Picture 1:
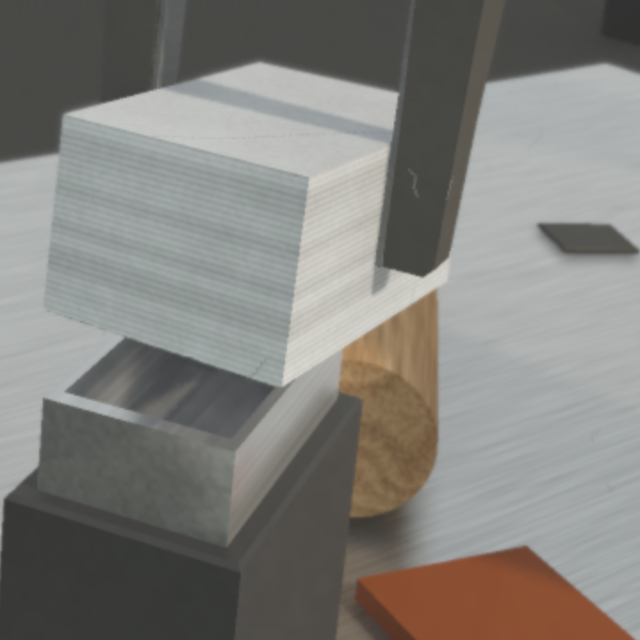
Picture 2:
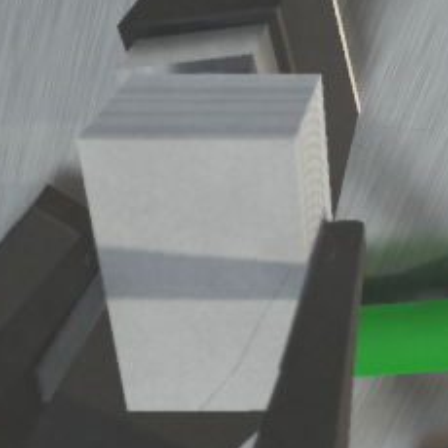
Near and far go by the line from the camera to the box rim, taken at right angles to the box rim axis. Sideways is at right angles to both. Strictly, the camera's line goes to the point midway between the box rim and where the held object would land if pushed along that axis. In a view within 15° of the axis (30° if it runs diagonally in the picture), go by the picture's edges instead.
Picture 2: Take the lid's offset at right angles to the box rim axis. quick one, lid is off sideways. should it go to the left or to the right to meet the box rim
to the left
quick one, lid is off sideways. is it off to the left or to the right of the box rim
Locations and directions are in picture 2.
to the right
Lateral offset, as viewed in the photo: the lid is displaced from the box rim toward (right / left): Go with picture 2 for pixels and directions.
Right
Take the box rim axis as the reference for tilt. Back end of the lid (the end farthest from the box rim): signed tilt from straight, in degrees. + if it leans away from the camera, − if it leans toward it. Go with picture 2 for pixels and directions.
-3.9°
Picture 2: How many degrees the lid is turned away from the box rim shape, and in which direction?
7.6° clockwise
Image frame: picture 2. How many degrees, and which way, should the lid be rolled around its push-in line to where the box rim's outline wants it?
7.6° counterclockwise.
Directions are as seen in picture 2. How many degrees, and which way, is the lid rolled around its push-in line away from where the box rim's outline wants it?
7.6° clockwise.
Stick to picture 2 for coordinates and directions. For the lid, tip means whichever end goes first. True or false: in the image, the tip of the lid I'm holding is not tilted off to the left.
True
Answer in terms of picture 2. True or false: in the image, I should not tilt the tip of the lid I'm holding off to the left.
False
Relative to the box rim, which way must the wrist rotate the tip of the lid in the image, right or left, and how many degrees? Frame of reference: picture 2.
Left, 2.1 degrees
